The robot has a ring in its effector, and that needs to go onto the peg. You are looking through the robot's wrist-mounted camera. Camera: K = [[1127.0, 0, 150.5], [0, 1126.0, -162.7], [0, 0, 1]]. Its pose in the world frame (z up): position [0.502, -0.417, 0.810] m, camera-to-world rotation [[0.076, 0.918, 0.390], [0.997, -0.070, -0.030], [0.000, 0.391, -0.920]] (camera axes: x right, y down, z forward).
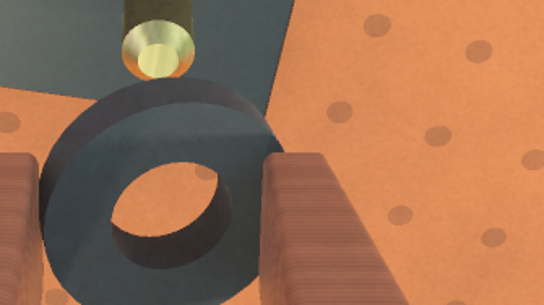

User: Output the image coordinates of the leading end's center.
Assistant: (159, 185)
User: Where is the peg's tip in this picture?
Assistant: (158, 61)
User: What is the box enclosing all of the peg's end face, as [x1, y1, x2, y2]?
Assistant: [137, 43, 178, 78]
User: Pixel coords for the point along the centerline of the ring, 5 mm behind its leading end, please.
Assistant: (172, 216)
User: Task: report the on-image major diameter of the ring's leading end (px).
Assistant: 250
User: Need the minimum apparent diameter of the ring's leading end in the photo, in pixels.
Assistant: 202
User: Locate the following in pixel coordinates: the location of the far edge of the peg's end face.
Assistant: (158, 78)
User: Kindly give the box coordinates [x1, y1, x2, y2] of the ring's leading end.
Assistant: [36, 75, 277, 288]
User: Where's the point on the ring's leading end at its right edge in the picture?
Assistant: (277, 166)
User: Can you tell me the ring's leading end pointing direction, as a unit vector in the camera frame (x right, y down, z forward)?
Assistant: [-0.23, -0.31, 0.92]
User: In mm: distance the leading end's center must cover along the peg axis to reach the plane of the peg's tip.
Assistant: 24 mm
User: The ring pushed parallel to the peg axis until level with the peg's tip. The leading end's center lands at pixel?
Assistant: (158, 52)
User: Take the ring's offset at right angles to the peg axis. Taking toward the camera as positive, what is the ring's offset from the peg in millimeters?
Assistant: 1 mm
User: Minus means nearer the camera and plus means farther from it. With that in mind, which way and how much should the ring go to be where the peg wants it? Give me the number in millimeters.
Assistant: +1 mm
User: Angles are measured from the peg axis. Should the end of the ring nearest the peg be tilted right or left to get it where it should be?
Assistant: right
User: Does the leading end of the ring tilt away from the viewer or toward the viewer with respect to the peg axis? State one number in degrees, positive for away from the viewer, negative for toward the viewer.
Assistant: 4
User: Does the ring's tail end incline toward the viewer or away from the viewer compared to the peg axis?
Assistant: toward
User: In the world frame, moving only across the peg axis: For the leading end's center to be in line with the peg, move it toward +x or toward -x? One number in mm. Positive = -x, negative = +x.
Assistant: -1
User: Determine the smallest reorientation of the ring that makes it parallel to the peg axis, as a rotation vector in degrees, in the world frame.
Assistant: [14, 3, 0]
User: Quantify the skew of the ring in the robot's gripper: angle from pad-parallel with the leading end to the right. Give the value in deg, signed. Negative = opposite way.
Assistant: -13
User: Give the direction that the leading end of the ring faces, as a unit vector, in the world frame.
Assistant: [0.06, -0.24, -0.97]
